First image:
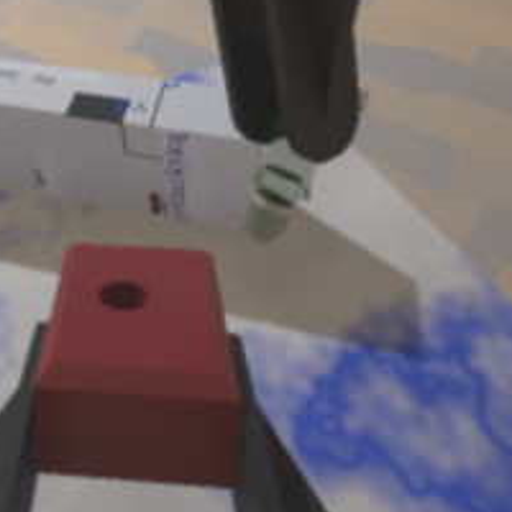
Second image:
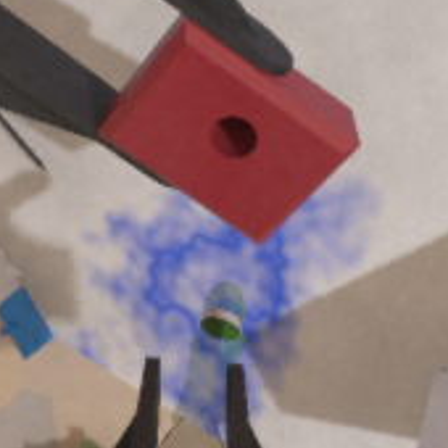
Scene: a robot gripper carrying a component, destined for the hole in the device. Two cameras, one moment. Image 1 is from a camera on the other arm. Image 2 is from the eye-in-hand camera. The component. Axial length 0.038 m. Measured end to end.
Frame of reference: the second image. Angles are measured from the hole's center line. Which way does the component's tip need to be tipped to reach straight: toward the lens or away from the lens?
Away from the lens, by 17°.
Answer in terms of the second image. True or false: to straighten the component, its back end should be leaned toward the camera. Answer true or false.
true
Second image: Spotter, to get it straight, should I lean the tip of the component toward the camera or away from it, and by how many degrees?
Away from the camera, 17°
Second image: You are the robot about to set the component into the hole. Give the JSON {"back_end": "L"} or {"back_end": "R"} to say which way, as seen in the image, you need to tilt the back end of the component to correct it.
{"back_end": "R"}
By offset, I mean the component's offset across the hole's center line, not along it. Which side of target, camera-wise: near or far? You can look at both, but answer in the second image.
Far.
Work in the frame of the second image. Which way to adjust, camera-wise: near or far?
Near.
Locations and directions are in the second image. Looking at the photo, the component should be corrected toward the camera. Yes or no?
Yes
